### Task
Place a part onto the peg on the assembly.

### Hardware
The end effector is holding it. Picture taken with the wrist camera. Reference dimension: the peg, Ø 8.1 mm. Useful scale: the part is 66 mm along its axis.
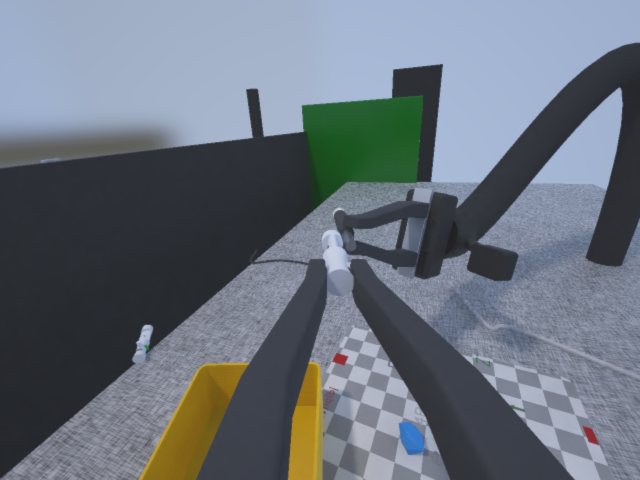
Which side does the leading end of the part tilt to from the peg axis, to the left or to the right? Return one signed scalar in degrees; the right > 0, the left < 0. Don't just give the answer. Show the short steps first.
Leading end at (331, 239)
50 mm back along its center line: (337, 268)
If it were straight, that would be at (337, 268)
The difference has a component of 0.0 px to the right
At about 1.8 px/mm, that's 0.0 / 1.8 = 0.0 mm
Its rear end leans asin(0.0 / 50) = 0° that way
So: 0
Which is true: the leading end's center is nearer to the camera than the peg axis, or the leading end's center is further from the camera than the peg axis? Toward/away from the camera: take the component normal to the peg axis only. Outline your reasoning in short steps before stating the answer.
Leading end at (331, 239), peg at (350, 246)
Gap along the axis ≈ 1.5 mm
Pushed straight on, it lands at (331, 238)
Its miss has a component of 12.6 px nearer to the camera
Scale that way ≈ 1.27 px/mm
Offset = 12.6 / 1.27 = 9.9 mm
So: nearer
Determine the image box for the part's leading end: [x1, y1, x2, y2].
[321, 229, 341, 248]
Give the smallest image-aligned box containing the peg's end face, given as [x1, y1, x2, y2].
[345, 241, 356, 251]
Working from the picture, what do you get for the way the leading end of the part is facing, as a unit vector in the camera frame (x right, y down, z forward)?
[-0.02, -0.33, 0.94]
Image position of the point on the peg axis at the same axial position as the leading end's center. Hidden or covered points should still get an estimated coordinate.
(351, 246)
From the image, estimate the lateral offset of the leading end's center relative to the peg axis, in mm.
15.7 mm
